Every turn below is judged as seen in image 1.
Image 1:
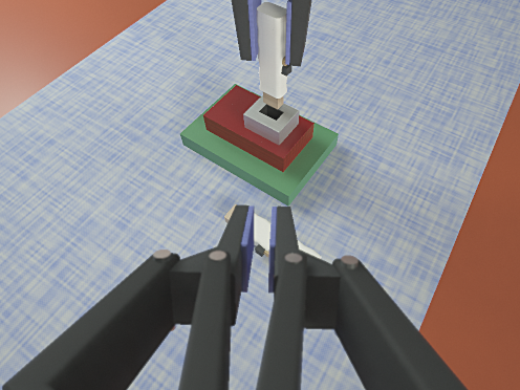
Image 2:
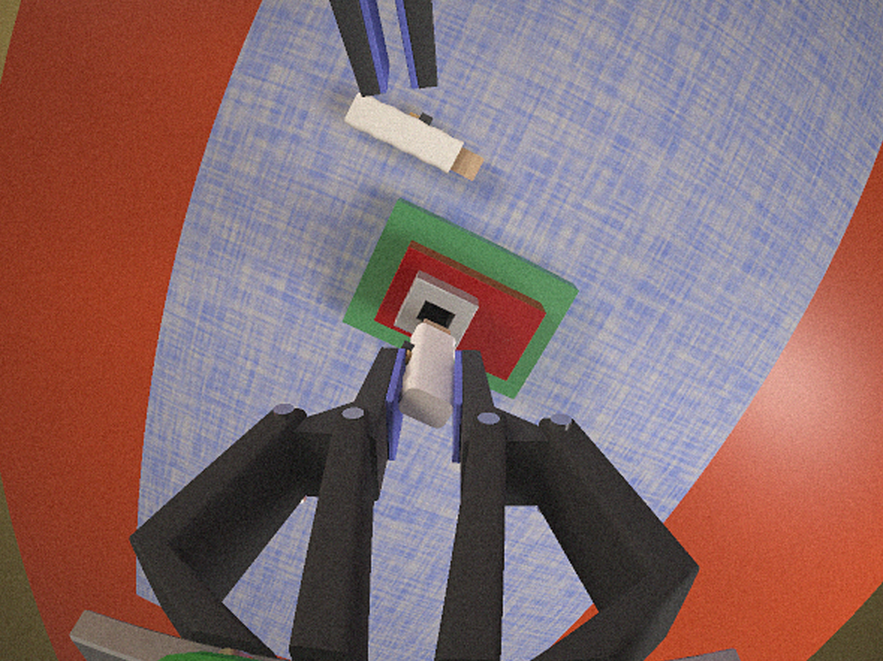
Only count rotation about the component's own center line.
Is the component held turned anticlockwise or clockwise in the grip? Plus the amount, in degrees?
26° clockwise
